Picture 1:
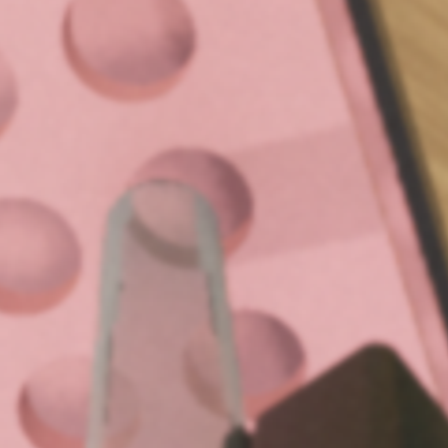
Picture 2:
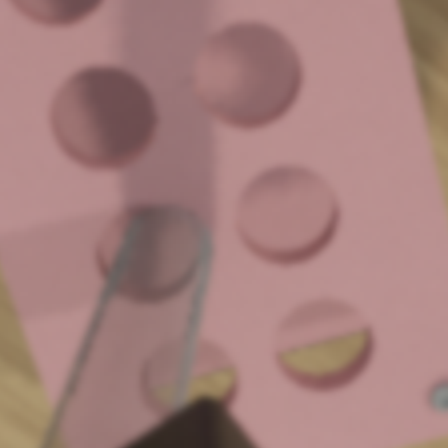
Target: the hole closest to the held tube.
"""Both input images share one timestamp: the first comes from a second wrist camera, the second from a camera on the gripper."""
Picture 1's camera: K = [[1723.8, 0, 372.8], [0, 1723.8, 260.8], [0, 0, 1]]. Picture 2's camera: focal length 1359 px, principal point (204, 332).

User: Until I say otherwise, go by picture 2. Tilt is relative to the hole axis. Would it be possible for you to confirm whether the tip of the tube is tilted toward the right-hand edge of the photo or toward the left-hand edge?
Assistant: It is tilted toward the right-hand edge.

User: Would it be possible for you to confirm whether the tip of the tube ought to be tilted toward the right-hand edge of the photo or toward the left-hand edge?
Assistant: It ought to be tilted toward the left-hand edge.

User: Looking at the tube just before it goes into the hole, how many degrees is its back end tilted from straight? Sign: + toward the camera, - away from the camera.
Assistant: -3°

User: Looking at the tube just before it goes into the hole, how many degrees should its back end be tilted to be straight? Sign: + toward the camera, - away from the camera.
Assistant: +3°

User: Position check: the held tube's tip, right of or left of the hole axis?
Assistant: right

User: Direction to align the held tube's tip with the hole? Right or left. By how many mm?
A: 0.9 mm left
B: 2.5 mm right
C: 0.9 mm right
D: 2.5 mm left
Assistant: D

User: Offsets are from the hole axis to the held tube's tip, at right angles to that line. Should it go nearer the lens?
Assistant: No

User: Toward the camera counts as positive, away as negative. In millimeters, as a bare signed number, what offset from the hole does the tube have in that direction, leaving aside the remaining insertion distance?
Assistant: 1.8

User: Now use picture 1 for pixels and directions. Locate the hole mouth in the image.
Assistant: (189, 208)

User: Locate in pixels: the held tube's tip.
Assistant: (161, 232)

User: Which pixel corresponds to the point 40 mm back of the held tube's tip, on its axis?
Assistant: (166, 400)

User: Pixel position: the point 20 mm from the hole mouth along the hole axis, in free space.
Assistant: (172, 287)

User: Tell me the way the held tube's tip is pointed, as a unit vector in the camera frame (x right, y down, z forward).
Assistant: [-0.12, -0.33, 0.94]

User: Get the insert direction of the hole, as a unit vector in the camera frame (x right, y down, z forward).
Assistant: [-0.03, -0.37, 0.93]

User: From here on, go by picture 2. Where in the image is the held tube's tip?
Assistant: (168, 247)

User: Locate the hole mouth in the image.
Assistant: (147, 255)

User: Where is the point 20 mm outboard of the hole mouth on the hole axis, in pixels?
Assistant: (144, 312)

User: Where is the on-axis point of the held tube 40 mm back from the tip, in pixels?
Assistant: (125, 394)

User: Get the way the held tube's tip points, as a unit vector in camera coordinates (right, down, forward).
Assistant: [0.08, -0.40, 0.91]

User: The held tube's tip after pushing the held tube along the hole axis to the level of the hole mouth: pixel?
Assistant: (168, 242)

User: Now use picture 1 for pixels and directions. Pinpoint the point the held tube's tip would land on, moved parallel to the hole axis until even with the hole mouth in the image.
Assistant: (163, 225)
